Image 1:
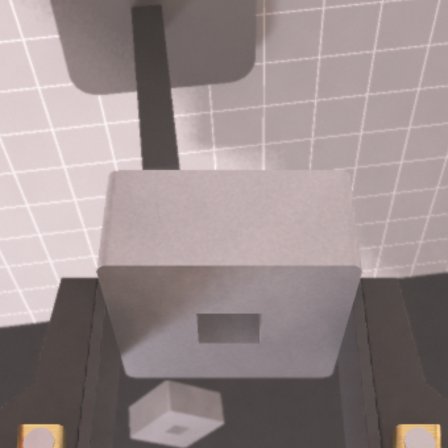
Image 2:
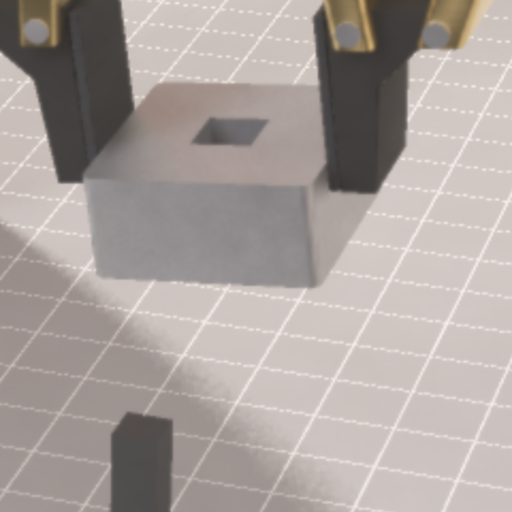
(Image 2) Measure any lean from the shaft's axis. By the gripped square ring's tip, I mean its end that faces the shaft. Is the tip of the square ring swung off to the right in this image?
Yes.

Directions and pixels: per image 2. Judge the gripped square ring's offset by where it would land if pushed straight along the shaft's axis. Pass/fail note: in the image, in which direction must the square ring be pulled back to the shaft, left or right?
Left

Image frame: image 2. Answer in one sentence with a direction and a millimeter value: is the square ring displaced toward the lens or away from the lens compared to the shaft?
It is displaced 13 mm away from the lens.

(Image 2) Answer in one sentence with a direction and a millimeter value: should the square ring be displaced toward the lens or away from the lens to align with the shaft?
It should be displaced 13 mm toward the lens.
